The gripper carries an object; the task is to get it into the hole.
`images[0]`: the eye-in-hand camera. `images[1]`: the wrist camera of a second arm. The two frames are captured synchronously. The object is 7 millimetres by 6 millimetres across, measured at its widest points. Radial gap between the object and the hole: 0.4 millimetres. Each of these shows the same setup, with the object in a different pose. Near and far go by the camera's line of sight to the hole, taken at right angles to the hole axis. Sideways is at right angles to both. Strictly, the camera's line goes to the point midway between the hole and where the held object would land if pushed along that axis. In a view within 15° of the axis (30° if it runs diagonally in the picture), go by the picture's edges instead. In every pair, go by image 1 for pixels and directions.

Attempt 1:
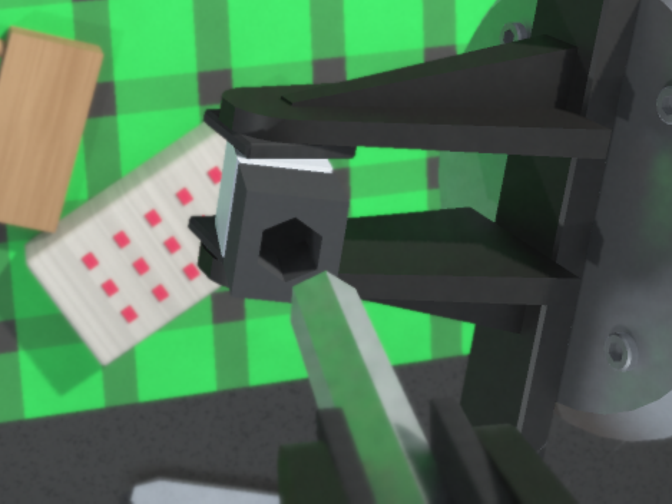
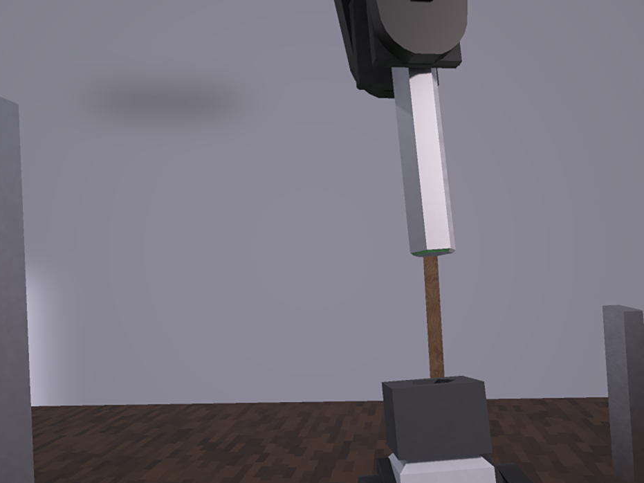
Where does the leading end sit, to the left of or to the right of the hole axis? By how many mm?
Right, 1.2 mm
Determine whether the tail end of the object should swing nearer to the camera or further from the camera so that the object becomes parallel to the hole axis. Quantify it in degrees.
0°
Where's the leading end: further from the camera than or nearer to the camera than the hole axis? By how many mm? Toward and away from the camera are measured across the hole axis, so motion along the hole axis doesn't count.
Nearer, 2.2 mm
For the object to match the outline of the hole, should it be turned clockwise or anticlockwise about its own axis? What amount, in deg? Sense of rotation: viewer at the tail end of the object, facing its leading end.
Clockwise, 4°
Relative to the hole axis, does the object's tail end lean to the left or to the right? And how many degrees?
0°
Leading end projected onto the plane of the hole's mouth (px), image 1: (293, 229)
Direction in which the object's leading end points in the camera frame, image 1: [-0.06, -0.19, 0.98]

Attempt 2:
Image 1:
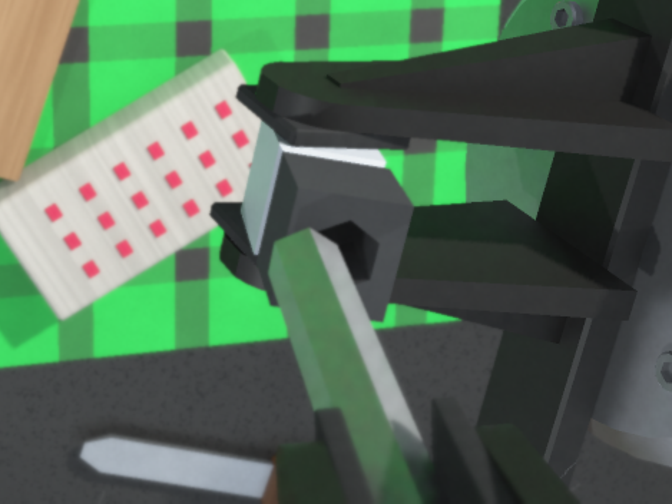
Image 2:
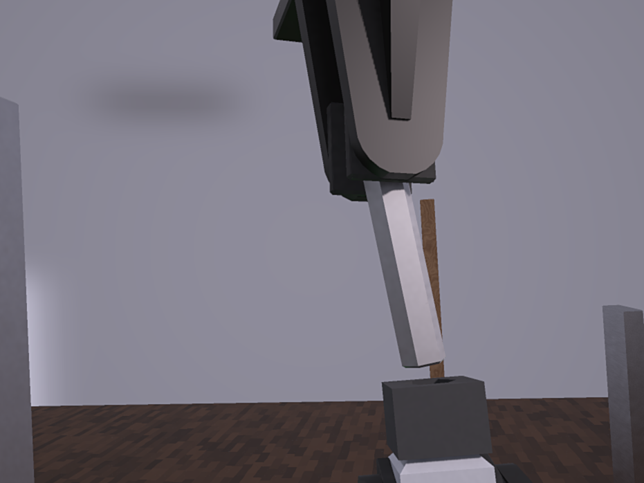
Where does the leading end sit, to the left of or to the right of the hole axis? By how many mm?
Left, 3.5 mm
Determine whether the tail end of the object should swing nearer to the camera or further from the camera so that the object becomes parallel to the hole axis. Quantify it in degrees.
Nearer, 8°
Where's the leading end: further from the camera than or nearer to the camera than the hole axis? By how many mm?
Nearer, 2.9 mm
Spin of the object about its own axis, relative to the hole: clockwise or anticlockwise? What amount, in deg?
Anticlockwise, 4°
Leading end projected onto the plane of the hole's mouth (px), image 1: (297, 245)
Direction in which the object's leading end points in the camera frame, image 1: [-0.12, -0.37, 0.92]
